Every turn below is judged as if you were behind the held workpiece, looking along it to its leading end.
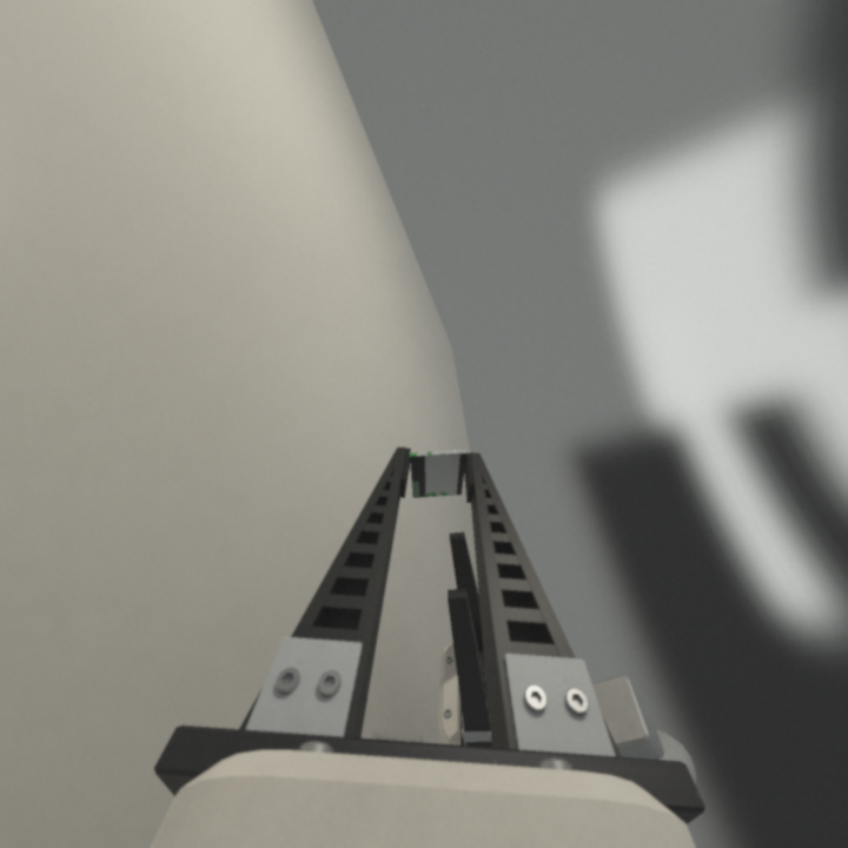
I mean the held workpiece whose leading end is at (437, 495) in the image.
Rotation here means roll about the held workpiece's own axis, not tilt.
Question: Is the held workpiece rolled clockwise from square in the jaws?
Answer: no

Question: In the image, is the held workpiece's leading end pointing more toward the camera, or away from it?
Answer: away
